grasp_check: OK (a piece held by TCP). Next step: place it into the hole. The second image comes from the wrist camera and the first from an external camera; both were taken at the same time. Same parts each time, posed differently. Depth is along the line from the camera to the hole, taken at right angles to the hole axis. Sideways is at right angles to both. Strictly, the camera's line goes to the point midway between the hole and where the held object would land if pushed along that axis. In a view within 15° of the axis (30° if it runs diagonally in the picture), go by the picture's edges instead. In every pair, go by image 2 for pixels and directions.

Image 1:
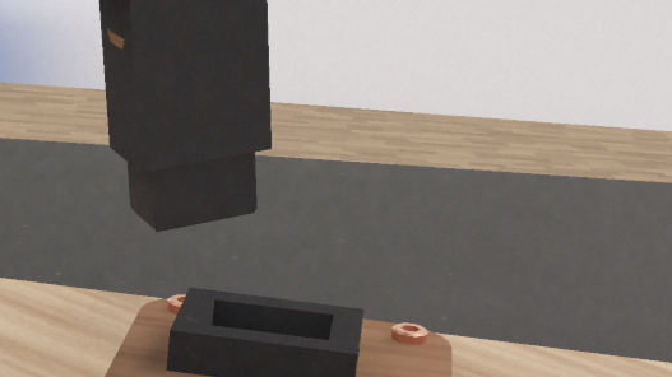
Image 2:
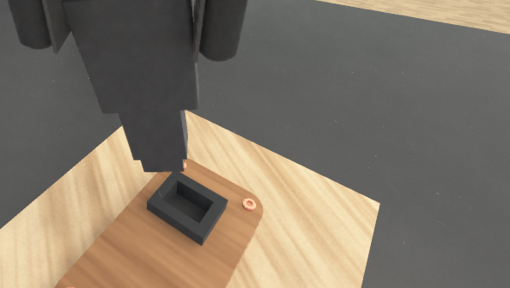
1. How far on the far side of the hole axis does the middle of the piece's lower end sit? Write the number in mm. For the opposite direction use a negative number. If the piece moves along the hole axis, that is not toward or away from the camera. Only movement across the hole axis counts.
5.6
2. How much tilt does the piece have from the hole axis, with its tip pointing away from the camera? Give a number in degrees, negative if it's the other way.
3
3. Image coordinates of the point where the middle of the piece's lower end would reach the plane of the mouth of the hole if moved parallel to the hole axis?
(163, 183)
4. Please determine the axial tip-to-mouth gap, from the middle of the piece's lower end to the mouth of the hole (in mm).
11.8 mm

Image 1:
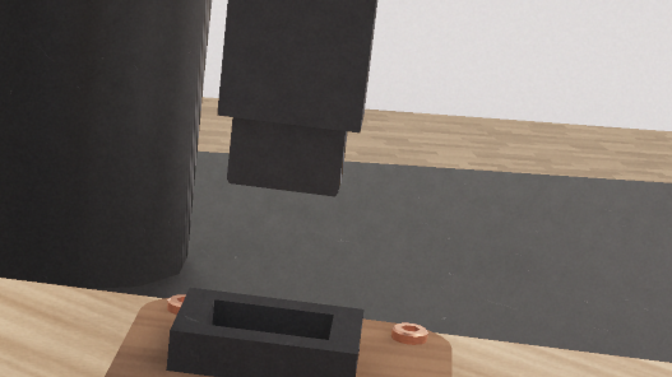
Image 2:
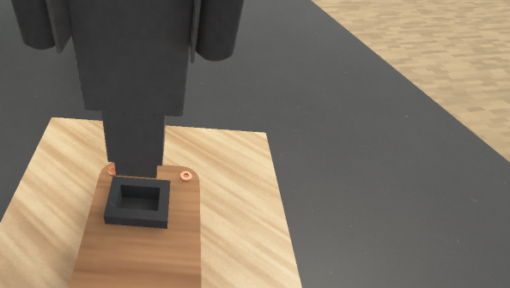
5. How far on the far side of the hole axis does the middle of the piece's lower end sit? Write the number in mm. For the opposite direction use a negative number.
0.0
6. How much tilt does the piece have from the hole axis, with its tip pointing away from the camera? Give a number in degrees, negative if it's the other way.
0
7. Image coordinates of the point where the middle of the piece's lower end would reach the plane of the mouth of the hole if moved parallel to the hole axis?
(138, 197)
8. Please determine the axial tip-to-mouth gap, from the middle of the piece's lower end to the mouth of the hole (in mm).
16.9 mm

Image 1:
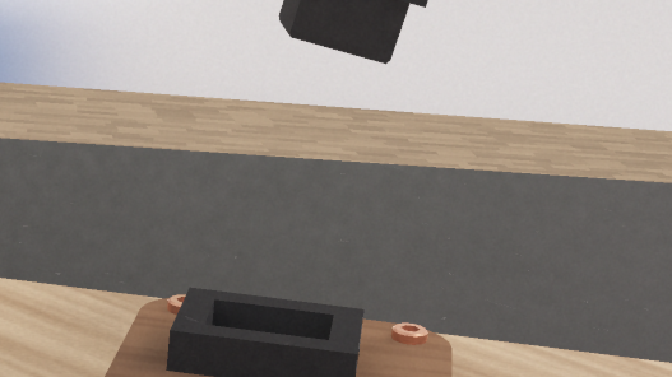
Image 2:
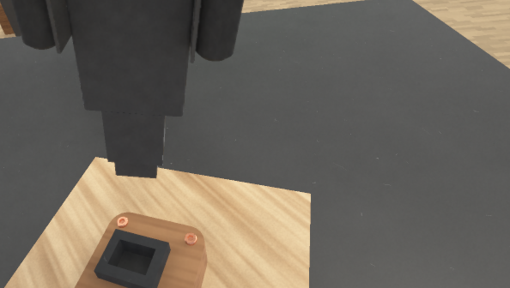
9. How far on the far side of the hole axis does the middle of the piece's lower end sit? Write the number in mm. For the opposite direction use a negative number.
8.7
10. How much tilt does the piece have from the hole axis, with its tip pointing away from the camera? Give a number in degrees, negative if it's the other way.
8
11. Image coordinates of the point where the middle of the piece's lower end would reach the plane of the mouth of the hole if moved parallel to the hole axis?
(154, 223)
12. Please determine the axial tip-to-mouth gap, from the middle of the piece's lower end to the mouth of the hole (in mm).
31.2 mm

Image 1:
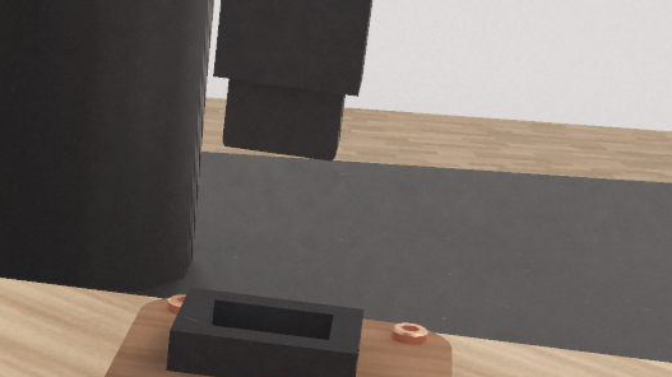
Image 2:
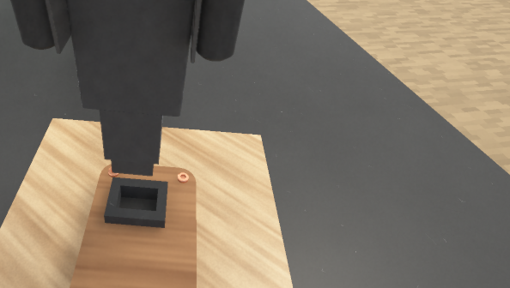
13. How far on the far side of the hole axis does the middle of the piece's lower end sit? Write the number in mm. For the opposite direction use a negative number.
-1.5
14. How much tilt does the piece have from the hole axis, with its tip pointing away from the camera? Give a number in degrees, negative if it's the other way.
1
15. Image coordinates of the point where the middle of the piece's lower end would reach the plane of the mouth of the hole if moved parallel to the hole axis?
(134, 201)
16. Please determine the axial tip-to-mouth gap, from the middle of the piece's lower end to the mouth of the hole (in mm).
21.5 mm

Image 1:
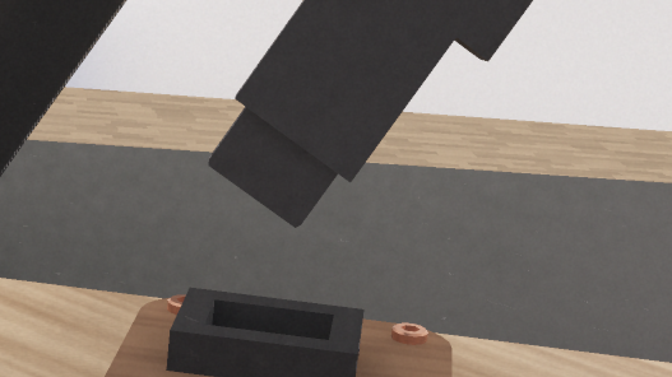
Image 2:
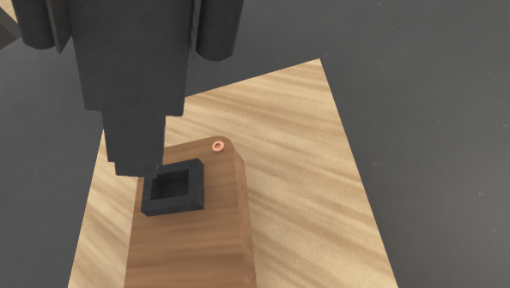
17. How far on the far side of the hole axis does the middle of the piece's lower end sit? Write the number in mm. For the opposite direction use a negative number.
2.5
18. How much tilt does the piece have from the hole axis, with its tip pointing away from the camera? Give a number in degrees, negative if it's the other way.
15
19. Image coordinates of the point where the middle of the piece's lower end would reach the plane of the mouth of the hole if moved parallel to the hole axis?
(160, 186)
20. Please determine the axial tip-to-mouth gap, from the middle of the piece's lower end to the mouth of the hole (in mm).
15.1 mm
